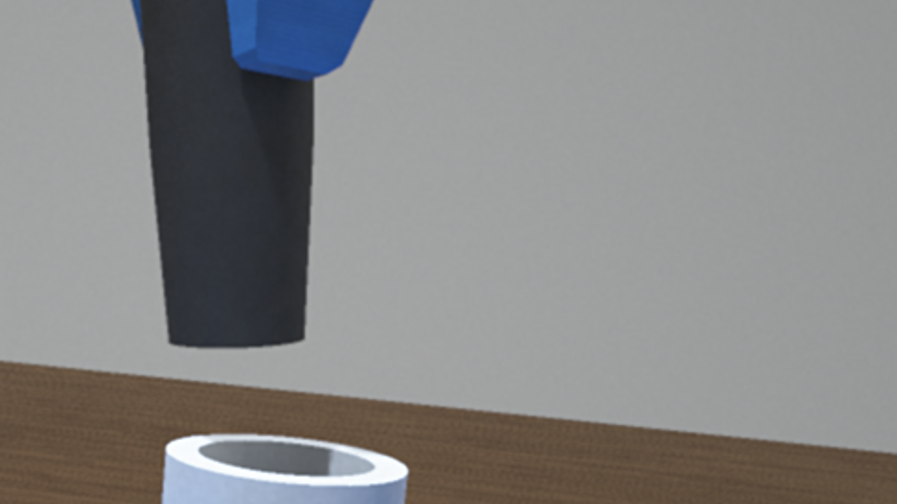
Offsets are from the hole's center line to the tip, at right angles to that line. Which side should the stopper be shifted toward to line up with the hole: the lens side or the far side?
the lens side
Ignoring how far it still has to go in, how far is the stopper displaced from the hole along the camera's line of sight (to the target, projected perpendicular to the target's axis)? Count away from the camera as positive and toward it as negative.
+5.3 mm
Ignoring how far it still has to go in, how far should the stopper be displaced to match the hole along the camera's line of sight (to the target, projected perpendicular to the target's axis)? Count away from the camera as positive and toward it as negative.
-5.3 mm
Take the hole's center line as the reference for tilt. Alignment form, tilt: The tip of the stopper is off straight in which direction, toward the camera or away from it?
The tip is off straight by 3.0° away from the camera.
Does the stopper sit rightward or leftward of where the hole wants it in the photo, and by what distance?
Leftward, 5.2 mm
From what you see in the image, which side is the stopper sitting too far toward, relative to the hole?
The left
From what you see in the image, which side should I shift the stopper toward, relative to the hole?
The right
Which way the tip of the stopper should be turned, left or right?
It should be turned to the left.
